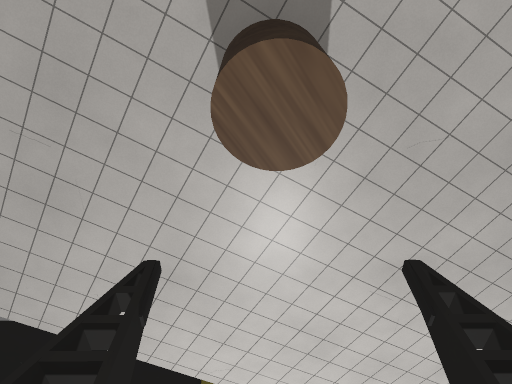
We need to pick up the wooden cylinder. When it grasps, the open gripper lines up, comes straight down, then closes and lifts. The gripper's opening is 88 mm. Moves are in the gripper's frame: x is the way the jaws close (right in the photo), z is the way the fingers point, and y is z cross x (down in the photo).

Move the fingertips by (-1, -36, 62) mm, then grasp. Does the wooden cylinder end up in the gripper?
Yes
